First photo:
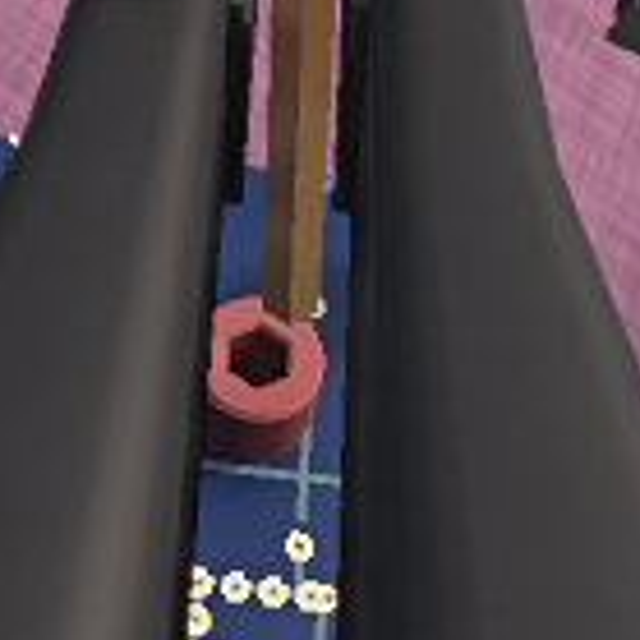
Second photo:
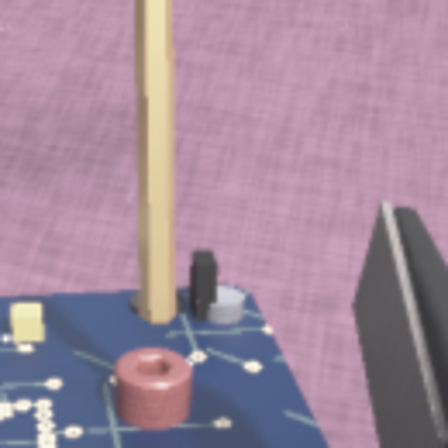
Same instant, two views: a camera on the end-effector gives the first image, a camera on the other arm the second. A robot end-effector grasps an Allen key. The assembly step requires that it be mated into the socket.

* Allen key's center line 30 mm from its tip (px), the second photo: x=153, y=52
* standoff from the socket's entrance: 6.9 mm

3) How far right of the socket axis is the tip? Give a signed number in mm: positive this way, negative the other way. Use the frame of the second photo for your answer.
+0.5
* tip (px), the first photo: x=290, y=299
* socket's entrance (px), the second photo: x=152, y=365

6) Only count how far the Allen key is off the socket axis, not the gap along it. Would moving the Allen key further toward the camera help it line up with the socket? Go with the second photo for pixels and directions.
No

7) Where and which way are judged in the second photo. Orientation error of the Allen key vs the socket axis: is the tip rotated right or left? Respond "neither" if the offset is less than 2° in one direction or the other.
neither
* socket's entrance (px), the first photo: x=257, y=355
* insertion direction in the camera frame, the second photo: [0.03, 0.91, 0.40]

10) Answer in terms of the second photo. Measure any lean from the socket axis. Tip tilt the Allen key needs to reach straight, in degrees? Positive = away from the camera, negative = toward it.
+6°

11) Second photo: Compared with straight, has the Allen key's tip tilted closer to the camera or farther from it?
Closer to the camera.
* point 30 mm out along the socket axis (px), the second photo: x=155, y=118
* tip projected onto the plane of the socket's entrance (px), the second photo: x=157, y=370
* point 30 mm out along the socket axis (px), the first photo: x=317, y=86
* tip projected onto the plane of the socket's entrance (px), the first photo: x=277, y=353
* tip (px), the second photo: x=157, y=318

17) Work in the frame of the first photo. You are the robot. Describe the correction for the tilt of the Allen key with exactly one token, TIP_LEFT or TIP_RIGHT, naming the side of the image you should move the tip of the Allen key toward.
TIP_LEFT

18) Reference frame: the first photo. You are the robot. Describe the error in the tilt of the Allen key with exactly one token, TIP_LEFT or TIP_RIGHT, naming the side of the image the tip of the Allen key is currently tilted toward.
TIP_RIGHT
